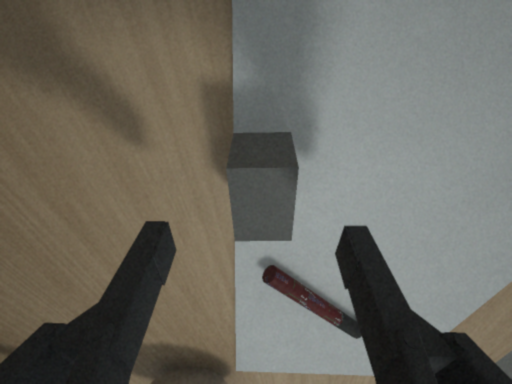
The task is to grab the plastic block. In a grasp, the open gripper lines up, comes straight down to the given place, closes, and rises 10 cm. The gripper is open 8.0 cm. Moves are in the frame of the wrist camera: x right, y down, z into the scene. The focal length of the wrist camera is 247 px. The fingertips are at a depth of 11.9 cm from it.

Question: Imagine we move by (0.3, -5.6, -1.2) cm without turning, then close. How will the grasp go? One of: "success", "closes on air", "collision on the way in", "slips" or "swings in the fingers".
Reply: closes on air

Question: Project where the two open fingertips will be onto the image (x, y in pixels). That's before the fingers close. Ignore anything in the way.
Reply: (171, 111) and (356, 115)

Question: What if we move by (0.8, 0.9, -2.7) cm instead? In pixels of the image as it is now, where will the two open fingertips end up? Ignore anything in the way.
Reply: (170, 274) and (385, 278)

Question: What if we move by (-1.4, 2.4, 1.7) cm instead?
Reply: (158, 274) and (303, 277)
